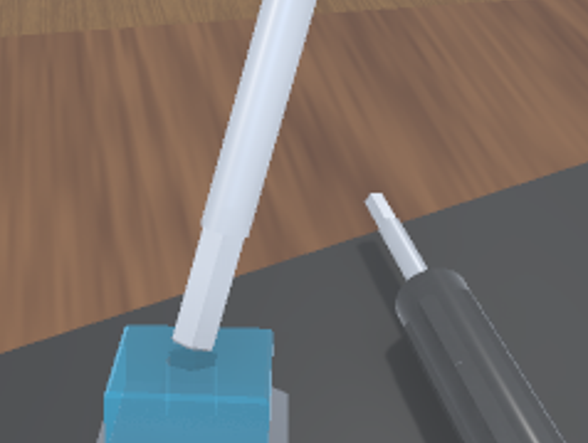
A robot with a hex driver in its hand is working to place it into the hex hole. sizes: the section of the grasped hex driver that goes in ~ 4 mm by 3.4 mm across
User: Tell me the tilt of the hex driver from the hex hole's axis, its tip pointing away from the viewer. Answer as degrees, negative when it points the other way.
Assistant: -9
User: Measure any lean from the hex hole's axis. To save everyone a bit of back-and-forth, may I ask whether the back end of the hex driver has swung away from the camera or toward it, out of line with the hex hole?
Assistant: Away
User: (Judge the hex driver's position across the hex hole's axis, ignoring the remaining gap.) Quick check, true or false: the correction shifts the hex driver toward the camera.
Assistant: True
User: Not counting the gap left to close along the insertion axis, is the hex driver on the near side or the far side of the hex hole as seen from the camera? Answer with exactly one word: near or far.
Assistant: far
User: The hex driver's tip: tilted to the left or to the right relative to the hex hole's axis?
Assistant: Left
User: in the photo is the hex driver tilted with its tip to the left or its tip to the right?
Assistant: left
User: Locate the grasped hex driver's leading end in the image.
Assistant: [192, 344]
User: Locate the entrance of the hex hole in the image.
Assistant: [192, 358]
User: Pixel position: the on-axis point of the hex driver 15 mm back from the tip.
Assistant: [241, 171]
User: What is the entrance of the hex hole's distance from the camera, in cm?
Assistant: 10.6 cm
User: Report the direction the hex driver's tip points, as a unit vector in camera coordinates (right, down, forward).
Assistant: [-0.23, 0.93, 0.30]
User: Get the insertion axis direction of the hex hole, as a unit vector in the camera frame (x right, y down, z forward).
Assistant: [0.05, 0.90, 0.43]
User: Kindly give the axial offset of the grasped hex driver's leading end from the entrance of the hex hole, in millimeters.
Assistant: 1
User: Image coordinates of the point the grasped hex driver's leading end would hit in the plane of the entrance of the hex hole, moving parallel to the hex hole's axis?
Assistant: [192, 351]
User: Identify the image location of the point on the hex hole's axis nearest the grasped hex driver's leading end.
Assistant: [192, 351]
